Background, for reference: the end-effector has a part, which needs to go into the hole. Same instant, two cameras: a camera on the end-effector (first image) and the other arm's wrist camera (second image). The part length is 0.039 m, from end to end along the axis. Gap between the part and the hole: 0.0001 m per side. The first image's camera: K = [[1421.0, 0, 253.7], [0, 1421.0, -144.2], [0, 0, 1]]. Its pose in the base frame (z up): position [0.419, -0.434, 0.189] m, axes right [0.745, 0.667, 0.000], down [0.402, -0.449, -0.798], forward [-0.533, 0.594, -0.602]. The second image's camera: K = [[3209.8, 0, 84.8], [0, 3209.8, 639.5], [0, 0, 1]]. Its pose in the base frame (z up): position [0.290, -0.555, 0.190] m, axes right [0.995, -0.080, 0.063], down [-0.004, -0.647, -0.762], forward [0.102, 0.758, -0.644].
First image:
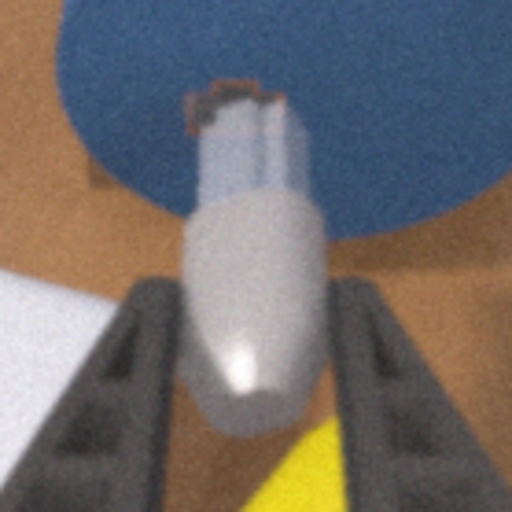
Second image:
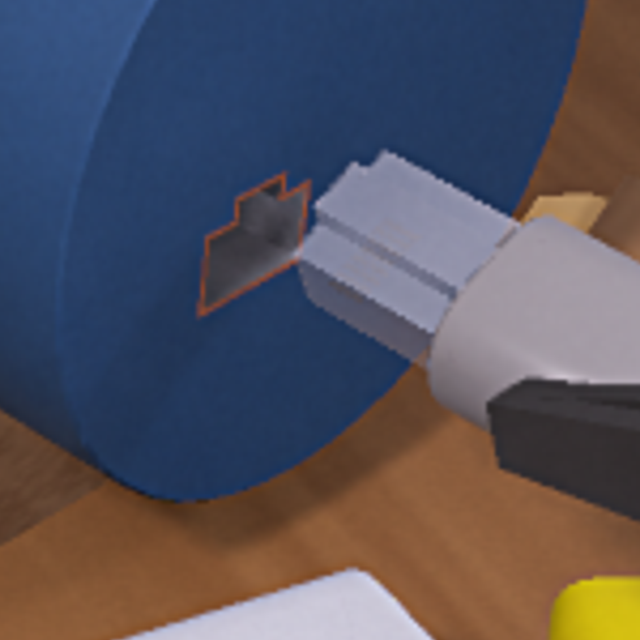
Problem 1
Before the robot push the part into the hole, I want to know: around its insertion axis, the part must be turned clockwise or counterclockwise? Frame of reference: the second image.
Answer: Clockwise
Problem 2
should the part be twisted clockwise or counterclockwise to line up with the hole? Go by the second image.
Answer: clockwise
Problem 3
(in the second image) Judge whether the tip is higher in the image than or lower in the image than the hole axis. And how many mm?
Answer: Higher, 5.2 mm
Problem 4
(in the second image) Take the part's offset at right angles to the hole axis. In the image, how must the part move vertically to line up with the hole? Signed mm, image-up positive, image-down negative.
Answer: -5.2 mm
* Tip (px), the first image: [254, 128]
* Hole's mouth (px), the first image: [234, 113]
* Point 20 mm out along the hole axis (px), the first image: [233, 236]
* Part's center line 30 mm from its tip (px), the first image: [254, 336]
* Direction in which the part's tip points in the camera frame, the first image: [0.00, -0.62, 0.79]
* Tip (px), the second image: [344, 224]
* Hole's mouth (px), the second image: [254, 248]
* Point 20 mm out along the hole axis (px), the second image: [446, 356]
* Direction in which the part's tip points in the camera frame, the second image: [-0.72, -0.49, 0.48]
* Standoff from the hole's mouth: 6.7 mm
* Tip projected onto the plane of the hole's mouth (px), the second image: [280, 189]
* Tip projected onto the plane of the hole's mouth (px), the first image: [254, 89]
